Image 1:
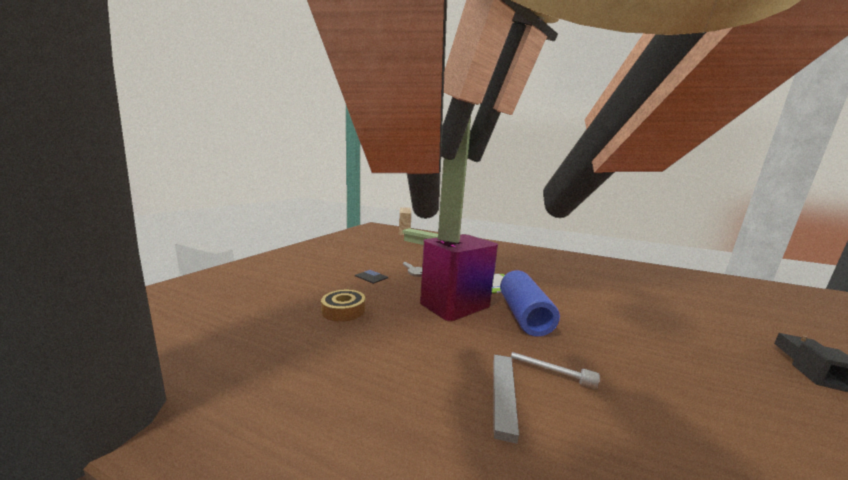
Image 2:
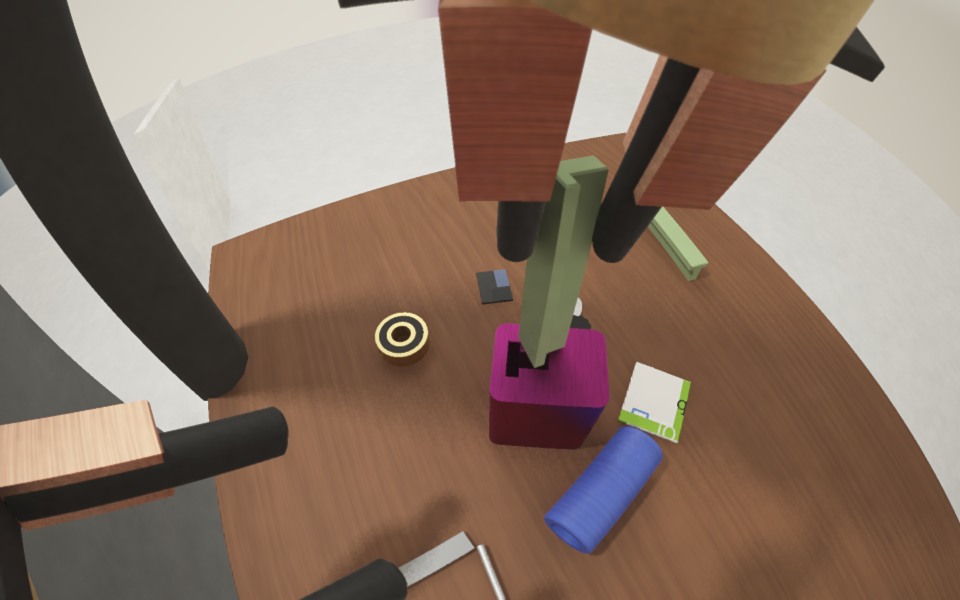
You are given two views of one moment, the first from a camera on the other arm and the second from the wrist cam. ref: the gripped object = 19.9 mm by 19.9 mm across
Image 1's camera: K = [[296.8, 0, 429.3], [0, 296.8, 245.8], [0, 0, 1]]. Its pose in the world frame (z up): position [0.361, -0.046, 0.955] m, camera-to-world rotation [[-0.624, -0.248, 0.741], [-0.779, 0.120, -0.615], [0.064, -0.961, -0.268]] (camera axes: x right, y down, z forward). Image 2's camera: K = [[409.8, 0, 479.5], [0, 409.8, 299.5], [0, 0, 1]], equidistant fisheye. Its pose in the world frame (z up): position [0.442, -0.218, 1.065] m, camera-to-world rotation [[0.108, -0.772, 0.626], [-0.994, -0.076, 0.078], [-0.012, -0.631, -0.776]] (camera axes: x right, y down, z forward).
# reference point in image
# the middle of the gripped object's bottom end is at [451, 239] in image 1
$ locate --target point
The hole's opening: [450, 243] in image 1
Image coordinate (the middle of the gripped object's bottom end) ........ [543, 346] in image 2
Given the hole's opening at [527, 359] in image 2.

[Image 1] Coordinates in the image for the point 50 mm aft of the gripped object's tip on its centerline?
[455, 186]
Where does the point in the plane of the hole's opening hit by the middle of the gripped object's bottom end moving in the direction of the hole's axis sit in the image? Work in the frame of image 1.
[451, 240]
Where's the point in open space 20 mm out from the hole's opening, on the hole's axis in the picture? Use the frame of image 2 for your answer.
[531, 337]
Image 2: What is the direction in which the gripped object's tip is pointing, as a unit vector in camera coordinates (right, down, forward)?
[0.01, 0.63, 0.78]
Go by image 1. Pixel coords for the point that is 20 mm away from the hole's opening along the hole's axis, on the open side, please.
[452, 221]
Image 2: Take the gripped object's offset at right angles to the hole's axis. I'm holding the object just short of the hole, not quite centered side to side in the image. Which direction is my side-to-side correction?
Leftward.
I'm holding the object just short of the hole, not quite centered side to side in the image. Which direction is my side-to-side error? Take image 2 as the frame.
Rightward.
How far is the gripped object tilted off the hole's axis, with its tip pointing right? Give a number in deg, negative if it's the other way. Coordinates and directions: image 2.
0
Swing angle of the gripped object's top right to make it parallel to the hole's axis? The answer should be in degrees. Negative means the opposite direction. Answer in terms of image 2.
0
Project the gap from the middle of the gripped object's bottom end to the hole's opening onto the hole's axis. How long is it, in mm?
1 mm
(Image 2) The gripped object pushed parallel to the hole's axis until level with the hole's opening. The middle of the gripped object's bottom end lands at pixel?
[543, 347]
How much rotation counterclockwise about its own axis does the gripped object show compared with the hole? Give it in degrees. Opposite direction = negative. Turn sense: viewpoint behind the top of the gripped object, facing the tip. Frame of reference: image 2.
27
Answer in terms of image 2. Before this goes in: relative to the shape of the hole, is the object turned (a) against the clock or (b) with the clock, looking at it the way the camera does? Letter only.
a
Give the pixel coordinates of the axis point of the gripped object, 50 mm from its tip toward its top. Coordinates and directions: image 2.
[556, 282]
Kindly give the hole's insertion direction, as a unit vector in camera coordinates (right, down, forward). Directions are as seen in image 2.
[0.01, 0.63, 0.78]
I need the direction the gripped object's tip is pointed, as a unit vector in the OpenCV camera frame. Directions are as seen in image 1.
[-0.06, 0.96, 0.27]
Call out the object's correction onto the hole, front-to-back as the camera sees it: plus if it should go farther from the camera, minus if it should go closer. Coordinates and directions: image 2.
-9 mm
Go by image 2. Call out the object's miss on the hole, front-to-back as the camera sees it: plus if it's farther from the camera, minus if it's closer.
+9 mm
